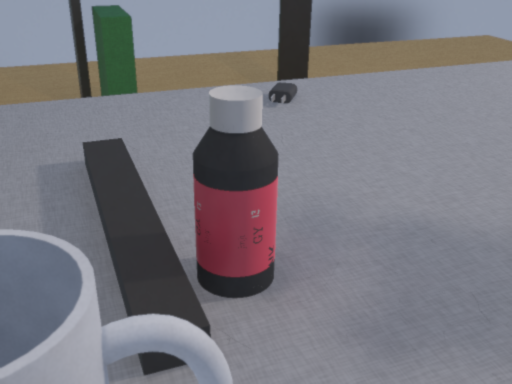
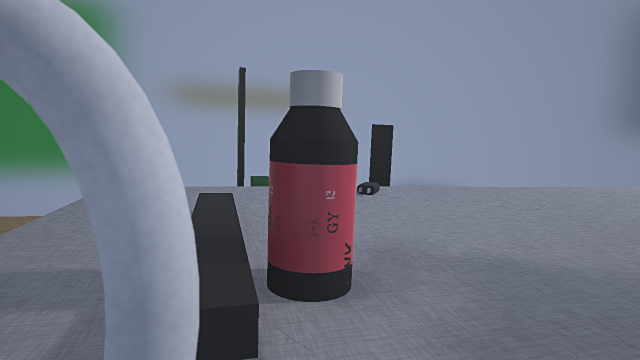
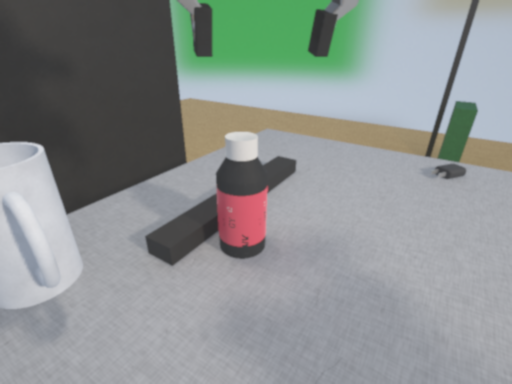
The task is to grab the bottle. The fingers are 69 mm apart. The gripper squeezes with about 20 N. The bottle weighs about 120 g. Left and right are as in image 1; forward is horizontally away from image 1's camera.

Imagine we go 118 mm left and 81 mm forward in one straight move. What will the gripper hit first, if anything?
Nothing
